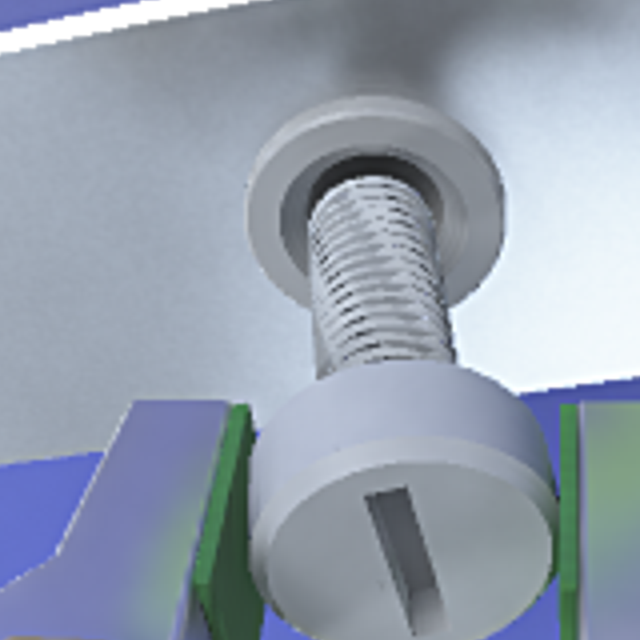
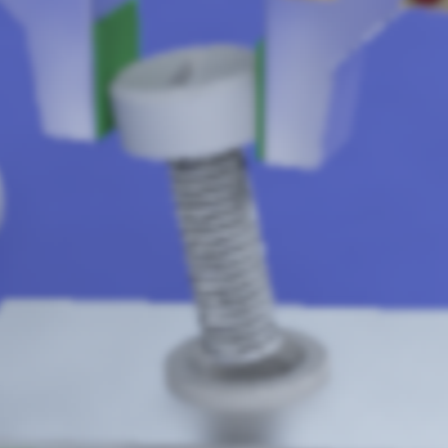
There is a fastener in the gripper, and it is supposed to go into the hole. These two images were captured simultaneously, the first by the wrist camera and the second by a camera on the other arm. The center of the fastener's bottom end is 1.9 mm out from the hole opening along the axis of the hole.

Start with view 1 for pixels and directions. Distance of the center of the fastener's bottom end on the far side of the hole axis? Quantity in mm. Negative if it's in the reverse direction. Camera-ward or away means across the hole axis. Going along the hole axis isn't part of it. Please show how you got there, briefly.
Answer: View 1: tip at [370, 227], hole at [373, 226]
View 2: tip at [242, 347], hole at [246, 357]
Let g be the gap along the axis, d the offset away from view 1's camera, and s the offset to the right in view 1
s ≈ -0.2 mm
In view 1 it looks 0.1 mm out along the axis: 0.57 g + 0.82 d = 0.1
In view 2 it looks 1.3 mm out along the axis: 0.91 g + 0.35 d + 0.2 s = 1.3
Solving: g = 1.9 mm, d = -1.2 mm
Final answer: -1.2
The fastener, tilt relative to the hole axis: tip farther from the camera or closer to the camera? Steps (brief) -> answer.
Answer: If it were straight, the fastener would be seen about 35° from end-on
It's seen about 34° from end-on
Its rear end leans 35 - 34 = 1° closer to the camera, so its tip points farther from the camera
Final answer: farther
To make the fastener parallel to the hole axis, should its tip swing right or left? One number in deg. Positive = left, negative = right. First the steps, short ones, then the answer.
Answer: Tip at [370, 227]
30 mm back along its center line: [401, 495]
If it were straight, that would be at [345, 504]
The difference has a component of 54.8 px right
At about 16.08 px/mm, that's 54.8 / 16.08 = 3.4 mm
Its rear end leans asin(3.4 / 30) = 7° that way, so its tip points left
Final answer: -7
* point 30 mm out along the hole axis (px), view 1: [350, 496]
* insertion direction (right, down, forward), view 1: [-0.05, -0.64, 0.77]
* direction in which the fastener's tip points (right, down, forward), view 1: [-0.17, -0.62, 0.76]
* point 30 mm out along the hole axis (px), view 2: [230, 128]
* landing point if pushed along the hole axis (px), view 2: [243, 361]
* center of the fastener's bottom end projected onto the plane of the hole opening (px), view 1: [372, 213]
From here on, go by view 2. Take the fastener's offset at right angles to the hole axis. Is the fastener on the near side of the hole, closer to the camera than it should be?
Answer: Yes
